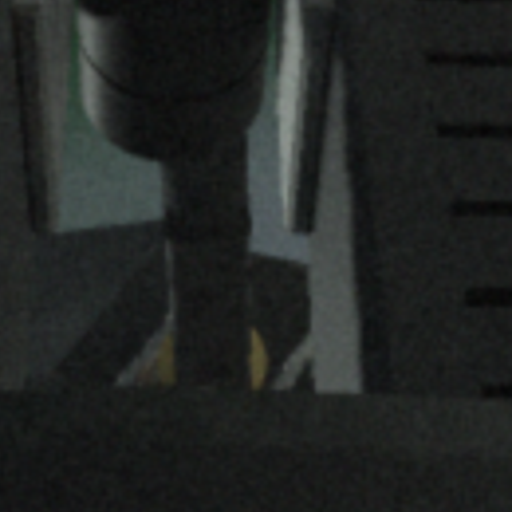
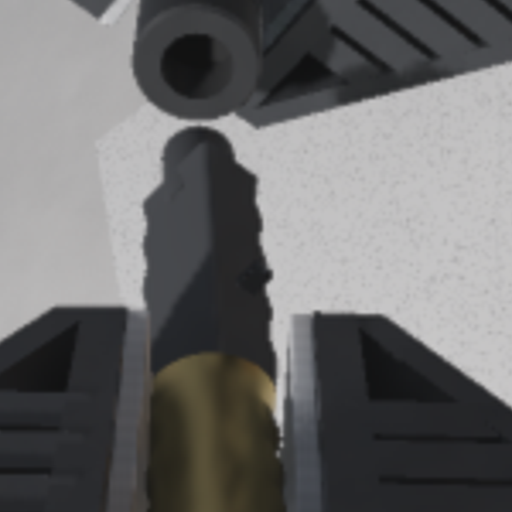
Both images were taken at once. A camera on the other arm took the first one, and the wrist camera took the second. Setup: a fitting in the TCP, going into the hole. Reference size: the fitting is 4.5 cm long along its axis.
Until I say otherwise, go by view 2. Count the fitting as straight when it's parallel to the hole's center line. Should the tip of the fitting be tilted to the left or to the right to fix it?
The tip should be tilted to the right.

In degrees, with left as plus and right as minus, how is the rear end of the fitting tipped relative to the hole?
-3.2°

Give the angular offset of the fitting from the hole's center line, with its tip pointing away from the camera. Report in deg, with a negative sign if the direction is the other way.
0.3

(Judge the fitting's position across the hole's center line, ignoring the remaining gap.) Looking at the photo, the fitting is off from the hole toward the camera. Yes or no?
No

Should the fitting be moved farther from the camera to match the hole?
No

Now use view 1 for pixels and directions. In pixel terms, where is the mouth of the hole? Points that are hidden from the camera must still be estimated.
(173,86)

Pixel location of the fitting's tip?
(203,141)

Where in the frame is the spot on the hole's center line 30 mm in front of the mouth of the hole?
(170,322)

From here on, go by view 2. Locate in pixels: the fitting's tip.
(198,155)

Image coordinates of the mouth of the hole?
(197,66)

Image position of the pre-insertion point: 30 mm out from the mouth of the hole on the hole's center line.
(184,287)

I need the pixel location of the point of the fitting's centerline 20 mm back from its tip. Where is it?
(206,312)

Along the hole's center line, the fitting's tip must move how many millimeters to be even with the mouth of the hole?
9.2 mm

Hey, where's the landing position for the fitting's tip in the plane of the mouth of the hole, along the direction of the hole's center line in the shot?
(201,97)

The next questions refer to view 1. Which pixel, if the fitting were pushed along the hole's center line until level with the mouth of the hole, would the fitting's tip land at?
(206,58)
